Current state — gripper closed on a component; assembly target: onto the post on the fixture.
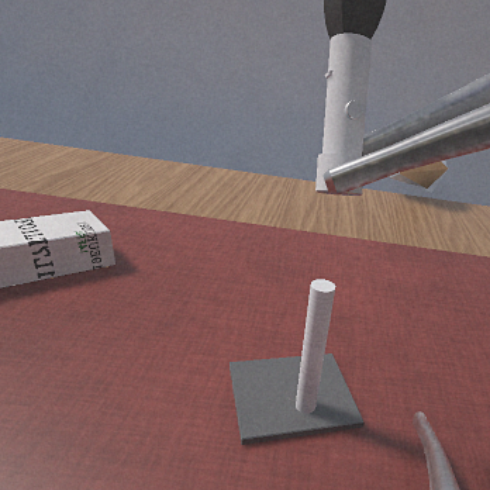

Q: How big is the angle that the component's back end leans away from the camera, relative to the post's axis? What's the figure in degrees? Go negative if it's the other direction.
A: 20
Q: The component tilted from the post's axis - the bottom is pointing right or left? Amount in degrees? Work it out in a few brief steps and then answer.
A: Bottom at [338, 193]
30 mm back along its center line: [348, 73]
If it were straight, that would be at [357, 68]
The difference has a component of 8.2 px left
At about 4.04 px/mm, that's 8.2 / 4.04 = 2.0 mm
Its back end leans asin(2.0 / 30) = 4° that way, so its bottom points right
Final answer: right, 4°
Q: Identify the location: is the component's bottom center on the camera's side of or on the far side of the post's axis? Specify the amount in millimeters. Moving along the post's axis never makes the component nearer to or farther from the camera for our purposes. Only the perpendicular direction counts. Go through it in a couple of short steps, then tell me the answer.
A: Bottom at [338, 193], post at [323, 285]
Gap along the axis ≈ 31.5 mm
Pushed straight on, it lands at [324, 292]
Its miss has a component of 6.3 px towards the camera
Scale that way ≈ 1.54 px/mm
Offset = 6.3 / 1.54 = 4.1 mm
Final answer: camera's side, 4.1 mm
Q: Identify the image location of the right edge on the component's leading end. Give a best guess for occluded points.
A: [362, 195]
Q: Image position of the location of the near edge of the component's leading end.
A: [338, 192]
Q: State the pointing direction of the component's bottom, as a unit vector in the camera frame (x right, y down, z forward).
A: [-0.08, 0.97, 0.23]
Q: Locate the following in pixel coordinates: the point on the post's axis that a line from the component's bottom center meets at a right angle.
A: [337, 189]
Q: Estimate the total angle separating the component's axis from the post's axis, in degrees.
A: 21°
